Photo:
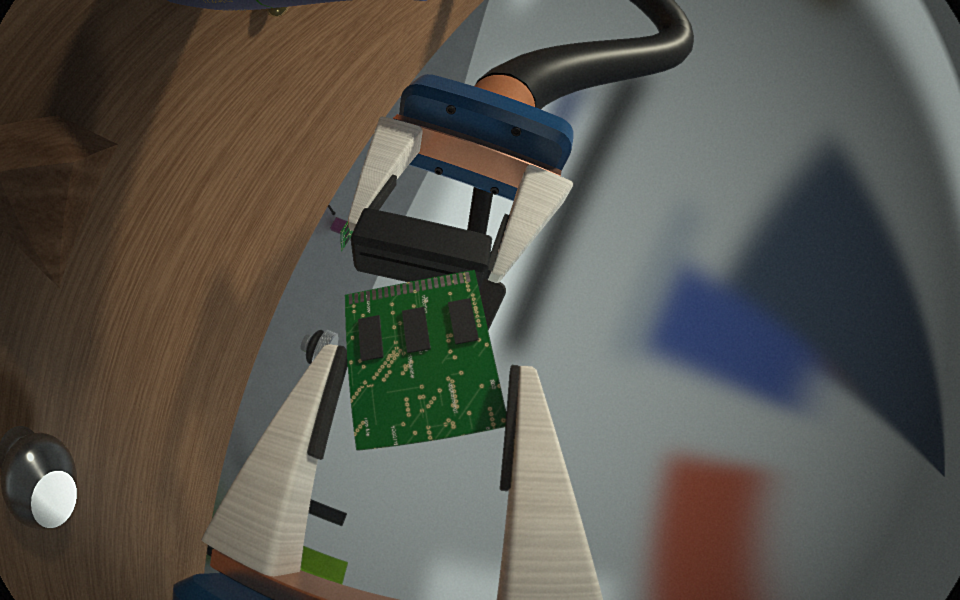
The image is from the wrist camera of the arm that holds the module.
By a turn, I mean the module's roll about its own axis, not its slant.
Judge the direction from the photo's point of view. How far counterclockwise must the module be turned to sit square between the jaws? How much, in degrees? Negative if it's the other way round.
1
